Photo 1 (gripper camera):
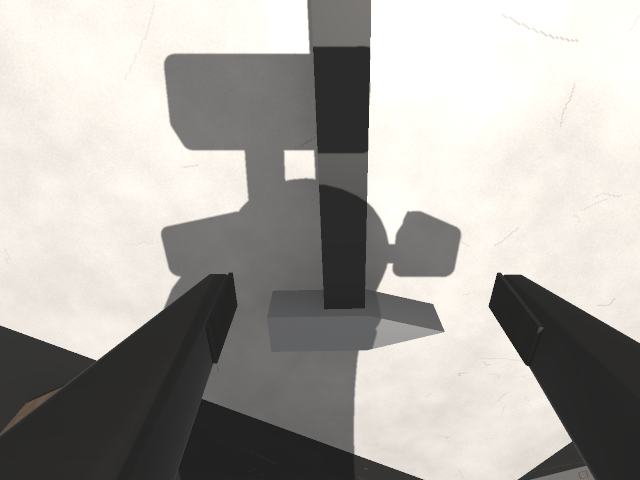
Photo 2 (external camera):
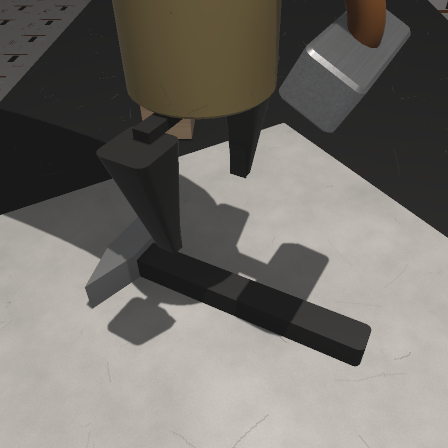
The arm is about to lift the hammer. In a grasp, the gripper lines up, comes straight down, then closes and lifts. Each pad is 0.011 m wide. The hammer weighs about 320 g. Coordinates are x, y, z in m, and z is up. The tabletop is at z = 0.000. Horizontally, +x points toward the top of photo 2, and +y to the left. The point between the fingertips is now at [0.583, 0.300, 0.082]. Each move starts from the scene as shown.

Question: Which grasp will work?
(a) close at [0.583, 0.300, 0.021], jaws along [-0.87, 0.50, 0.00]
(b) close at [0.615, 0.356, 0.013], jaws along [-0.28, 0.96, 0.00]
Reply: (b)

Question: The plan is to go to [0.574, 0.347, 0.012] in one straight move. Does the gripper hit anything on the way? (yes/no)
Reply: yes

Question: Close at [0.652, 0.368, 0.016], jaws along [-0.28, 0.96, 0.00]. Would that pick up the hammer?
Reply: No

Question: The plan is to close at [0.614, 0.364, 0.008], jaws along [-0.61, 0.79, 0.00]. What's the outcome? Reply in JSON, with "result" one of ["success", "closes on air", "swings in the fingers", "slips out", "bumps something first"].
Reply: {"result": "bumps something first"}

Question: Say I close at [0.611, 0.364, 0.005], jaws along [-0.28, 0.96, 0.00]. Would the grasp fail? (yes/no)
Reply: no

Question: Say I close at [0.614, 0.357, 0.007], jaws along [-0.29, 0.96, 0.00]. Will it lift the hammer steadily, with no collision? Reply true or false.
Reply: true

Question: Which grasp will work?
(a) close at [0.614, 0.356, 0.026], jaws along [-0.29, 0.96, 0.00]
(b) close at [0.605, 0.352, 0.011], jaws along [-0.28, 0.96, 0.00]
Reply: (b)

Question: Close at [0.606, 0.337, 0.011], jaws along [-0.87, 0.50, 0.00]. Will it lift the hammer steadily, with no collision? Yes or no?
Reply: Yes

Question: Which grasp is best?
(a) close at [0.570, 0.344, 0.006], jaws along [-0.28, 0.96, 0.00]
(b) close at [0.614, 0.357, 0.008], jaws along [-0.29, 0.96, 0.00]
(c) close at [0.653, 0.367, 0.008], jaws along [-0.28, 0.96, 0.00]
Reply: (b)
